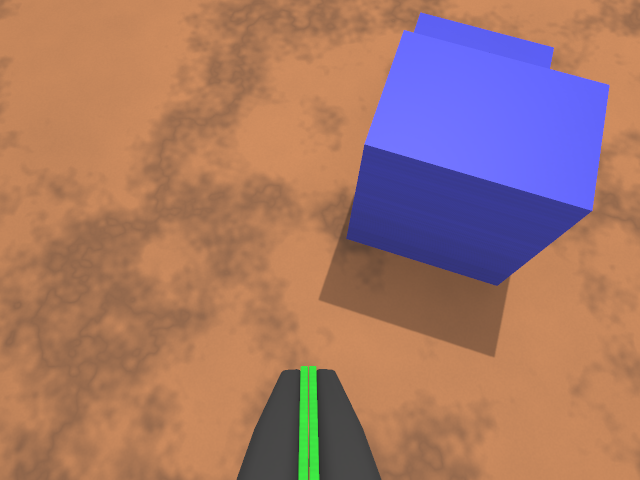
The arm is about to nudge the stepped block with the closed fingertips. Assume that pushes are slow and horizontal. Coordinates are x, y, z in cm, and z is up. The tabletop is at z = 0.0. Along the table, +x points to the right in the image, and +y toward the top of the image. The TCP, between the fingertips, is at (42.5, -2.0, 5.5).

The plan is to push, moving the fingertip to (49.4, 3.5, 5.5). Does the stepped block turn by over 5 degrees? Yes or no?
Yes

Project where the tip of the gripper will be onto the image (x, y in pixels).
(556, 178)

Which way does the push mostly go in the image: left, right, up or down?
right

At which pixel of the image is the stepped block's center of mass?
(459, 153)
